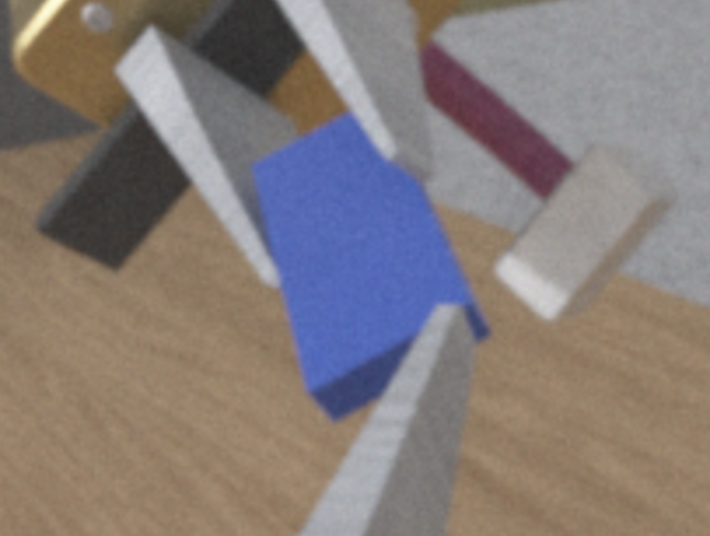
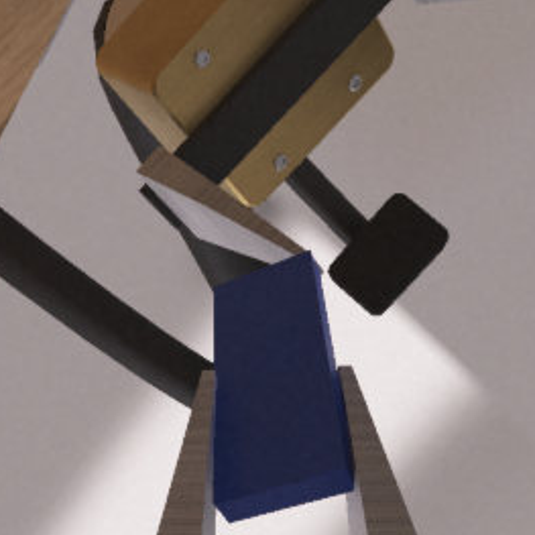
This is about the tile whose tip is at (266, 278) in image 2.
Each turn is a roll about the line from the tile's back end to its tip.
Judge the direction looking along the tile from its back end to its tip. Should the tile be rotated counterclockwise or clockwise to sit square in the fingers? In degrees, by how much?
Clockwise, 21°
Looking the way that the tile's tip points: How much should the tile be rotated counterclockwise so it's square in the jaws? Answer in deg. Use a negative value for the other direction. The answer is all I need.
-21
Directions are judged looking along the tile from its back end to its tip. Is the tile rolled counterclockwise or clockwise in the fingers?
Counterclockwise
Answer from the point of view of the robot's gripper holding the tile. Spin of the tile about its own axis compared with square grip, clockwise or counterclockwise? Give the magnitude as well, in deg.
Counterclockwise, 21°
